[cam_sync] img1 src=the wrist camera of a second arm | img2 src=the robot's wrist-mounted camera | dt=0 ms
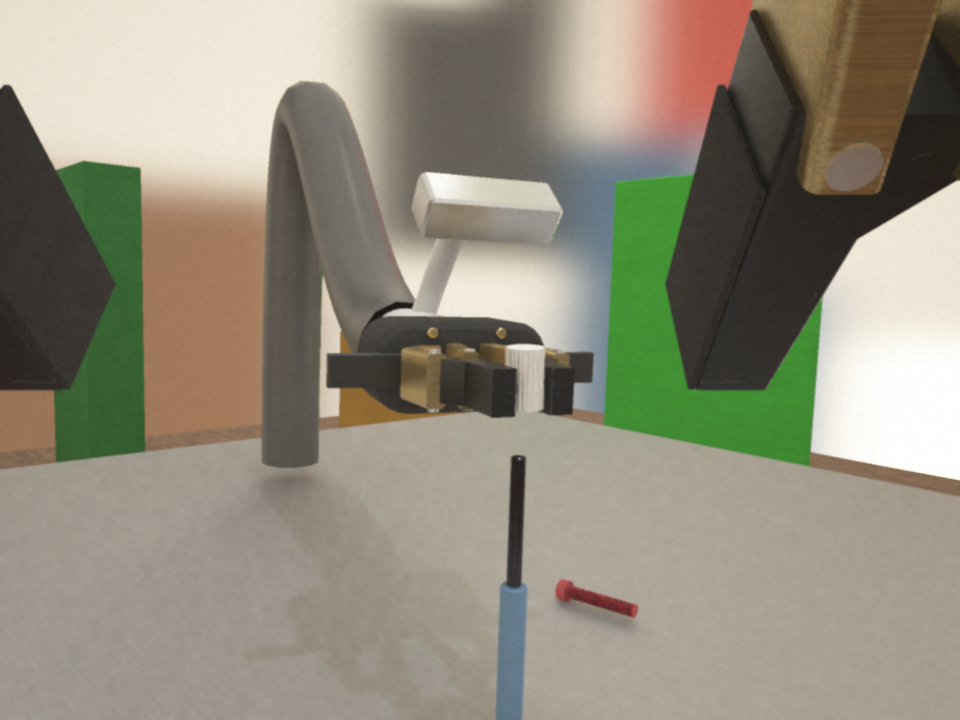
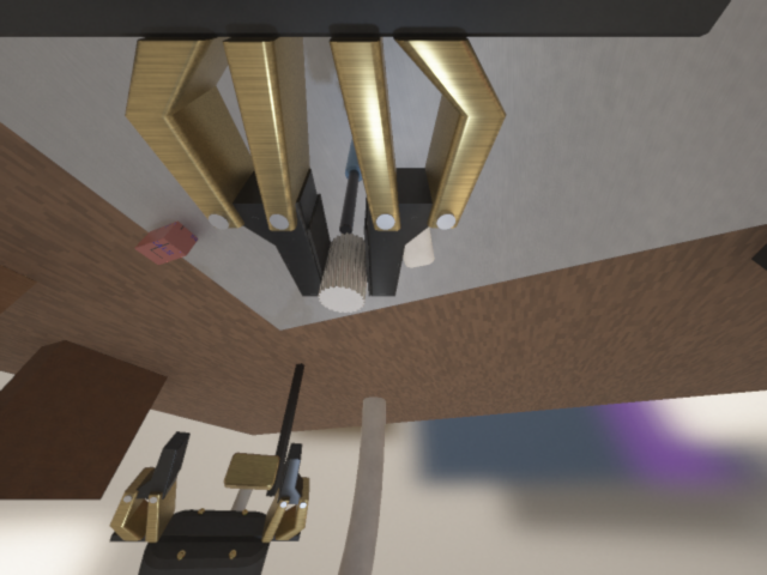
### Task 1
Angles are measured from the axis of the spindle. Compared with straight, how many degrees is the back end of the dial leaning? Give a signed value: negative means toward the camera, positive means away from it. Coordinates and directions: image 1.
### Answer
-3°
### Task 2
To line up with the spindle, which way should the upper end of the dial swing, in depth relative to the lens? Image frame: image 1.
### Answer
Away from the lens
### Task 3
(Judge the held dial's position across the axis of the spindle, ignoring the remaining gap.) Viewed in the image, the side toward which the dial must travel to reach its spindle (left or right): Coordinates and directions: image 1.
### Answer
Left
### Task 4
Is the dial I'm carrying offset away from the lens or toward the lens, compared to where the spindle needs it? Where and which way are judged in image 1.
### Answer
It's offset away from the lens.
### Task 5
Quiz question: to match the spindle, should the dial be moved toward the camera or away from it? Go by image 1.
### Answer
Toward it
